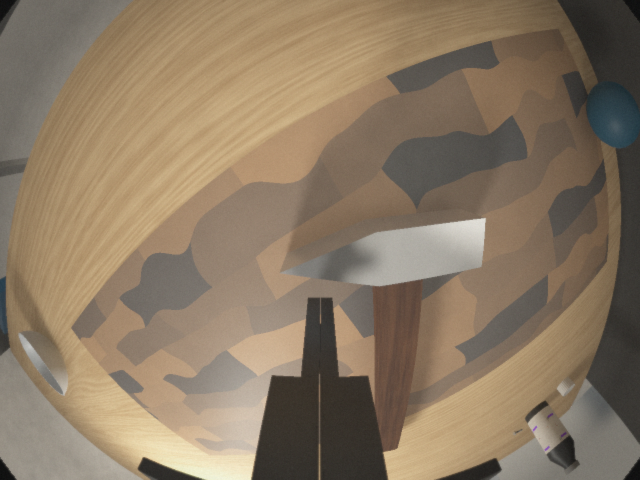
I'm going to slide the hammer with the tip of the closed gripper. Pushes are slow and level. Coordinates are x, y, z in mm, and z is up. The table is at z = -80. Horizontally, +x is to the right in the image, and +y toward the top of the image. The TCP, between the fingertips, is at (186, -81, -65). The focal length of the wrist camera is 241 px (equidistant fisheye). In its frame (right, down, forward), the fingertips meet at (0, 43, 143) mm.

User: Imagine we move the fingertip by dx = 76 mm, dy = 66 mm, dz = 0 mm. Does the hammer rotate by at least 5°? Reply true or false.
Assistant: true
